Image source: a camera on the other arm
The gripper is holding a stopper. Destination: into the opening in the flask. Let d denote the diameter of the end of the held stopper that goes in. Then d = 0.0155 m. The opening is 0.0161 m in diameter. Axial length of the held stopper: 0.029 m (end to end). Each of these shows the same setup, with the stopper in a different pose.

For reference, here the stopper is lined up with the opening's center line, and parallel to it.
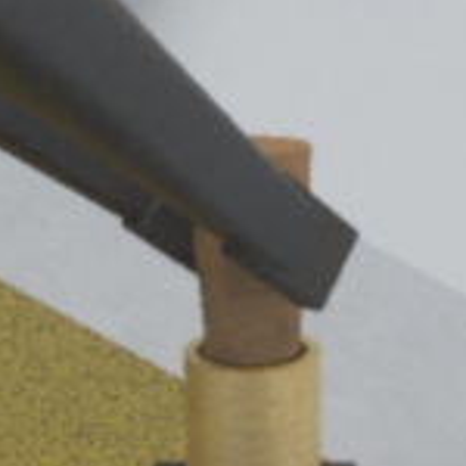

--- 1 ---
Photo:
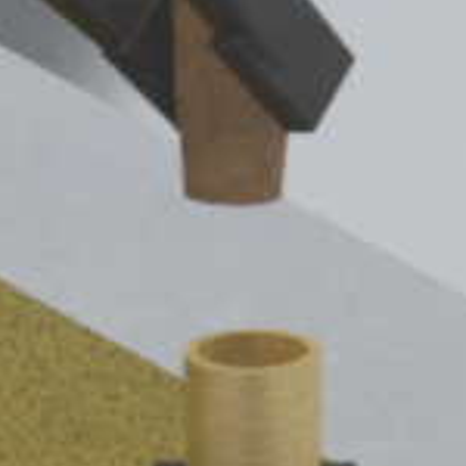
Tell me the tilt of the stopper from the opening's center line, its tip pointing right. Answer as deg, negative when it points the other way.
-2

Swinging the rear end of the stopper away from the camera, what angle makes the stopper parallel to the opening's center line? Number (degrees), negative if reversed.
1

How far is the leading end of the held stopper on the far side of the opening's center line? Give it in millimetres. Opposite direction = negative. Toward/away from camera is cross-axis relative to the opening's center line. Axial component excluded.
1.2

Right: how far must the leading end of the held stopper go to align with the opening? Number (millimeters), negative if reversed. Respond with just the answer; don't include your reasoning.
2.4
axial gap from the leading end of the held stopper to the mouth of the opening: 21.7 mm

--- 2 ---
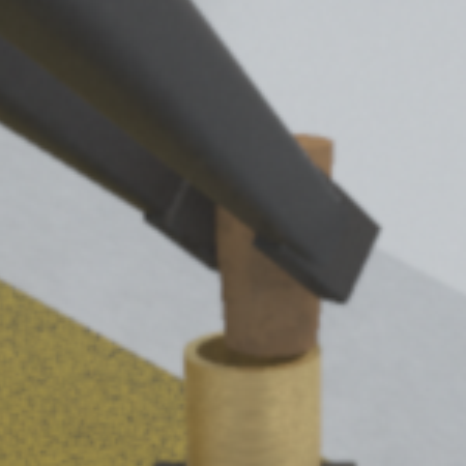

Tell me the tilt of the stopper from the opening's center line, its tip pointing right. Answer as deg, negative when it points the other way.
-1

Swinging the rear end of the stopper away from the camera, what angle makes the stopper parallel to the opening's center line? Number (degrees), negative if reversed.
-1

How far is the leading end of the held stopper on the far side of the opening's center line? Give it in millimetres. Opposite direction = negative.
2.4

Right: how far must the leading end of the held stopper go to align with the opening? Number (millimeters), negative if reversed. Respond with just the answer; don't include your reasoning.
-2.7
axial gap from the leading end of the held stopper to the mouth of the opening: 0.3 mm

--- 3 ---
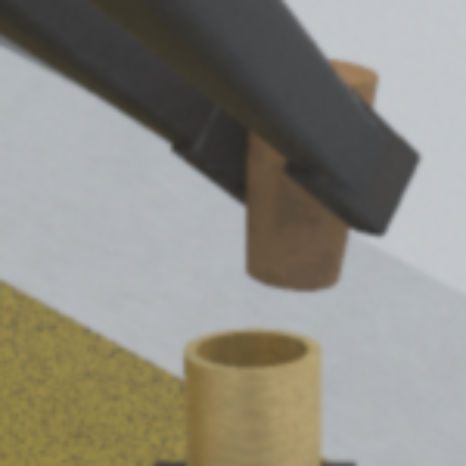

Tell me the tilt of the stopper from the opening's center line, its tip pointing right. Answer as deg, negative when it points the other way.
-6

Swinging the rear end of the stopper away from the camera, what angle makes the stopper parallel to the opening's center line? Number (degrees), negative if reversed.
6

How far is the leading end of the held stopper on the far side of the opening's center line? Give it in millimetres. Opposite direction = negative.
2.4

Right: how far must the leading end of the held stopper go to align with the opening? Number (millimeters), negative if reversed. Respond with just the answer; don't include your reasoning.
-5.7
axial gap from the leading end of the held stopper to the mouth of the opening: 10.3 mm

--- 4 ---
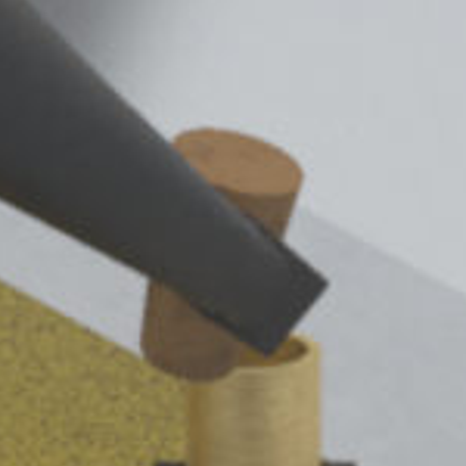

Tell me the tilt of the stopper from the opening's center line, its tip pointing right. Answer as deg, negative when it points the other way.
-14

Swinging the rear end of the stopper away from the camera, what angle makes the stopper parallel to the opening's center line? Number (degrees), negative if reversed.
16

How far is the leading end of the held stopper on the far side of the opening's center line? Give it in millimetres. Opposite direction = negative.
-8.6

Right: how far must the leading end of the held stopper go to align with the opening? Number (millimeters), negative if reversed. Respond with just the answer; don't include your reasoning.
8.8
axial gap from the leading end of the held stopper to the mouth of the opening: 2.7 mm
